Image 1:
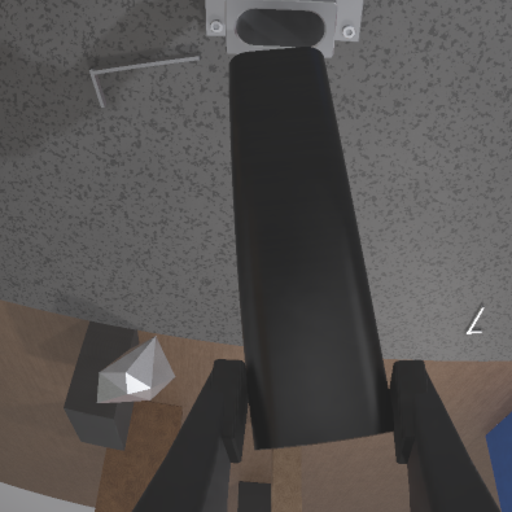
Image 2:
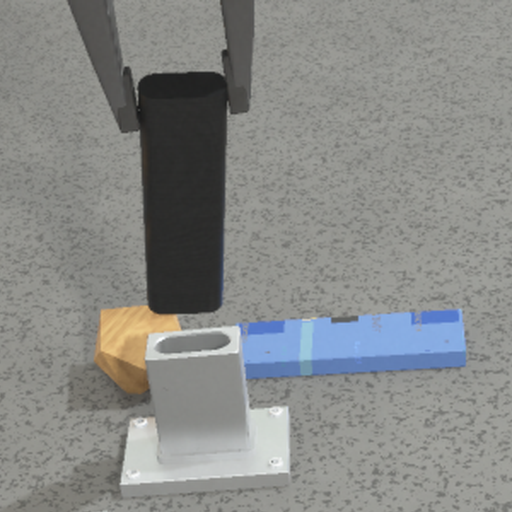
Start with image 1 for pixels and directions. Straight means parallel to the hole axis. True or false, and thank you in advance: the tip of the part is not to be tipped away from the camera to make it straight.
False
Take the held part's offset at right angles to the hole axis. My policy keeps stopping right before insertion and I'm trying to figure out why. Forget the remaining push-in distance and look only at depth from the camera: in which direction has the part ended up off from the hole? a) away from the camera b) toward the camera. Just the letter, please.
a
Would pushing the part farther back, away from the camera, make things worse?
Yes
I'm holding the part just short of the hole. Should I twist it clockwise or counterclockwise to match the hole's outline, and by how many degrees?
Clockwise, 4 degrees.
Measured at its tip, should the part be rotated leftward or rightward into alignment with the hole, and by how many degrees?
Rightward, 9°
